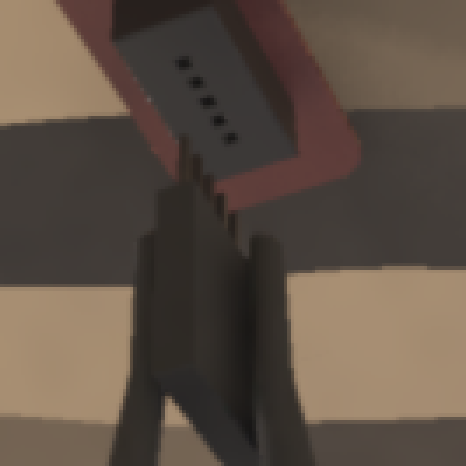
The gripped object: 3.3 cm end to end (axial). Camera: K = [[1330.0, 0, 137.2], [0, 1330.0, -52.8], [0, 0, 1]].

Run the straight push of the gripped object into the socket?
Yes. It's lined up and straight, so slide it straight in.
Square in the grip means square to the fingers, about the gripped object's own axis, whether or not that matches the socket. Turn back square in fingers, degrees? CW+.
+27°
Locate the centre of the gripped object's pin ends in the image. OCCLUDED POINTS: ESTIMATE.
(209, 176)
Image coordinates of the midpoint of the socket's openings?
(207, 102)
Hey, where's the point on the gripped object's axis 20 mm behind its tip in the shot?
(211, 316)
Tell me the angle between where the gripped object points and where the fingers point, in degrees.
0
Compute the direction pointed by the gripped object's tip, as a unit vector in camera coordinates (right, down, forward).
[0.03, -0.59, 0.80]
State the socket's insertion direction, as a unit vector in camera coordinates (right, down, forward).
[0.03, -0.59, 0.80]
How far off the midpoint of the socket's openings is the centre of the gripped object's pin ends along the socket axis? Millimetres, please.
13 mm
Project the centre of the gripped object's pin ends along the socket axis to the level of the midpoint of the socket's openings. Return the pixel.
(207, 101)
